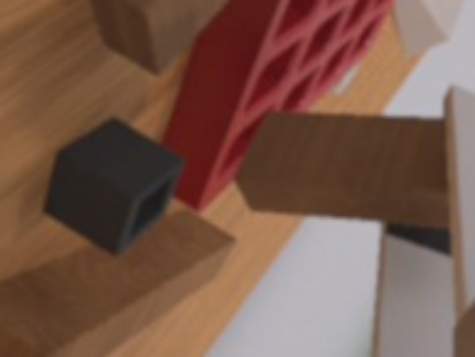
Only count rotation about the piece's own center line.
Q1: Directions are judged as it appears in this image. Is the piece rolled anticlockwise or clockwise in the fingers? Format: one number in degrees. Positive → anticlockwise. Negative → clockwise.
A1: 20.4
